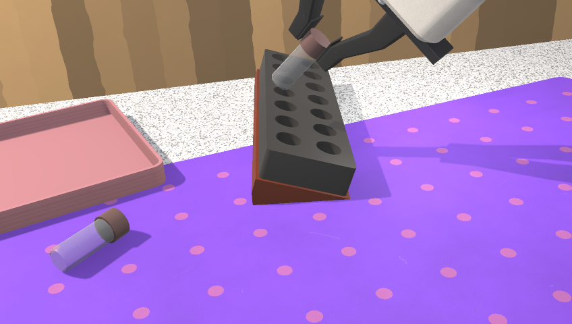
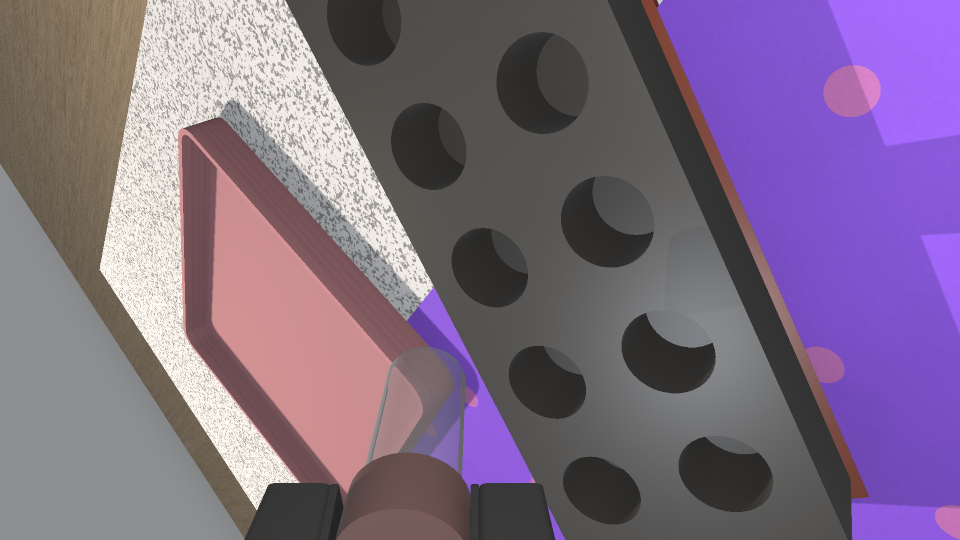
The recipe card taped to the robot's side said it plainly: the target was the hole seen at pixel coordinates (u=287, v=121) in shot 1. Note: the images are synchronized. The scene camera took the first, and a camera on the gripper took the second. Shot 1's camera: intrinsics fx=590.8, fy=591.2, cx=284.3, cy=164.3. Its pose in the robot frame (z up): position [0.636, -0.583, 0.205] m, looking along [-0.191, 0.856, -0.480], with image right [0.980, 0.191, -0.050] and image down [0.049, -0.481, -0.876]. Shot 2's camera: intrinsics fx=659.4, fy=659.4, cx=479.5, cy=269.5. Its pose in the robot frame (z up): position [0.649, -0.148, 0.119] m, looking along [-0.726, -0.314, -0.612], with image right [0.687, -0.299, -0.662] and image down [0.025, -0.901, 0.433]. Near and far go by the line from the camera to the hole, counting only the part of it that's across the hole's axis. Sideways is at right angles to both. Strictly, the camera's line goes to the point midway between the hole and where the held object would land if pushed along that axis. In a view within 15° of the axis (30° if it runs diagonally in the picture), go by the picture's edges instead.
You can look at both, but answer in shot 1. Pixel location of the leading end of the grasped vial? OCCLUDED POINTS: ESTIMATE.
[279, 82]
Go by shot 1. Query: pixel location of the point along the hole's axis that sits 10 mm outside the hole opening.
[290, 108]
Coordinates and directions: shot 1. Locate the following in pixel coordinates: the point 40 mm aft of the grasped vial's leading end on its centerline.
[316, 42]
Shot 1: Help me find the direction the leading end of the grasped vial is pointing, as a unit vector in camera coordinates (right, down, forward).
[-0.62, 0.58, 0.53]
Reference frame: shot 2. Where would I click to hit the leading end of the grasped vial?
[426, 378]
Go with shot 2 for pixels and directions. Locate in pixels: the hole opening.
[546, 382]
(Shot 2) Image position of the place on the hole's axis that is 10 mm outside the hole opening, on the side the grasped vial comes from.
[528, 407]
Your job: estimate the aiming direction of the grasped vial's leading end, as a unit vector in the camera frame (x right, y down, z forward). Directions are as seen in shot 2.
[0.00, -0.39, 0.92]
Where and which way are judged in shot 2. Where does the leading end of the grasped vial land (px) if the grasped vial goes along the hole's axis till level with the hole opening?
[475, 331]
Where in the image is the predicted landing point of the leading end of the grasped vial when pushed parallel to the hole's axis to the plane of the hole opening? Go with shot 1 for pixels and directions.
[272, 109]
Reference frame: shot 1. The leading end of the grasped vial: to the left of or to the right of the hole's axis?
Left
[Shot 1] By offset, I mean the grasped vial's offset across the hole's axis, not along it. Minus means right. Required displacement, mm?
-12 mm
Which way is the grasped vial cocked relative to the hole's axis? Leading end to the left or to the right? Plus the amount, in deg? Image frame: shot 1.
Left, 25°
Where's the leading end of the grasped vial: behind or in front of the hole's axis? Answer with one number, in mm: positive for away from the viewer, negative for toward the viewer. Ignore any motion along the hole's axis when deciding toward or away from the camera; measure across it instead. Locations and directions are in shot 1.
14
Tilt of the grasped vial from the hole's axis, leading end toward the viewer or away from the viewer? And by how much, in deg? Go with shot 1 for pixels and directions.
Away, 10°
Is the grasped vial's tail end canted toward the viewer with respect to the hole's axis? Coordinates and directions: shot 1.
Yes
